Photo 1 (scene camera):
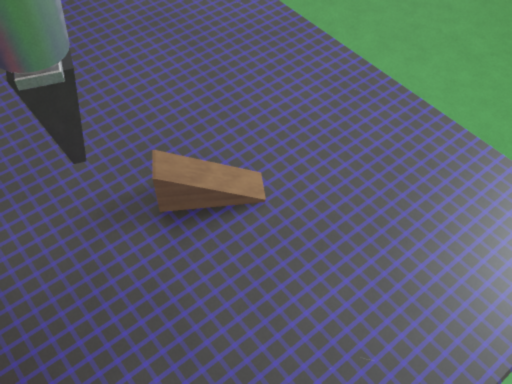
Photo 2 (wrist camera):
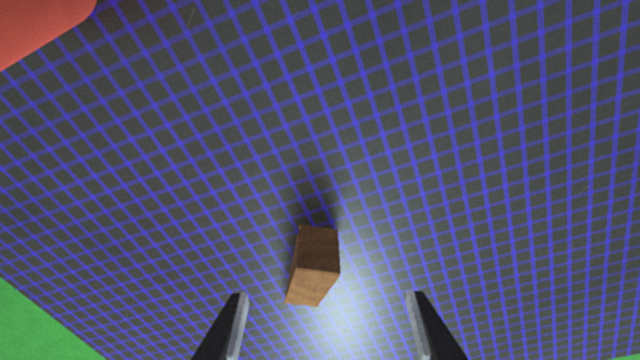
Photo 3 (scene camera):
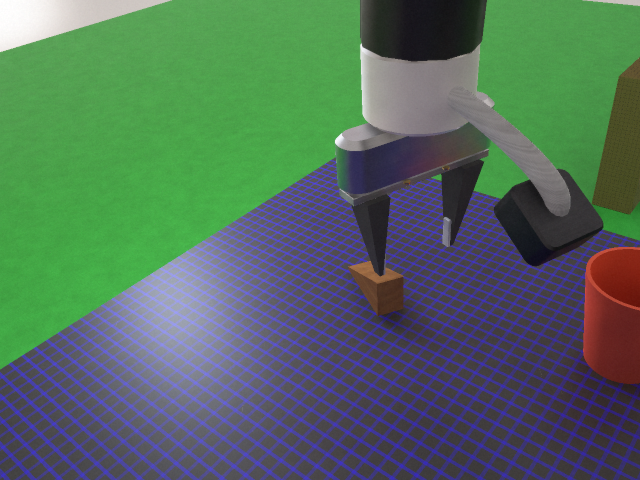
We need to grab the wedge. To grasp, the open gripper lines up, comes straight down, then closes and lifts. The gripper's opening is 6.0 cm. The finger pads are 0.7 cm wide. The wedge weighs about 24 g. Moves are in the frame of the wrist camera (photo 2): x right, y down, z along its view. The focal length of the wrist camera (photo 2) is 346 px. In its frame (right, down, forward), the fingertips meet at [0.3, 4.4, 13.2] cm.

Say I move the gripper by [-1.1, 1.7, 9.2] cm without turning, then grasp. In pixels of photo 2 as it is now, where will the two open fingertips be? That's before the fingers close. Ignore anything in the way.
[261, 276] and [354, 274]

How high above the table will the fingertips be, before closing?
1.9 cm

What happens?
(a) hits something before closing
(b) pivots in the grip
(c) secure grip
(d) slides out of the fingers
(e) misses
c

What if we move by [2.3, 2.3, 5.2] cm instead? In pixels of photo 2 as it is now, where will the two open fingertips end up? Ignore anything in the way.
[311, 307] and [424, 306]

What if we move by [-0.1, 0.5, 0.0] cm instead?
[245, 310] and [403, 308]

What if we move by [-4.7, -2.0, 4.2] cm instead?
[173, 230] and [291, 228]

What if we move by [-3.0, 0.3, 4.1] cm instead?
[206, 276] and [325, 274]

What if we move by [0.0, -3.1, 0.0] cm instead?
[248, 217] and [406, 214]

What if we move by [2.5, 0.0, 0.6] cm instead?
[315, 292] and [466, 290]

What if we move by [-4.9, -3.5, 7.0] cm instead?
[189, 196] and [291, 195]

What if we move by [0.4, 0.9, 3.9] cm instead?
[272, 289] and [393, 288]
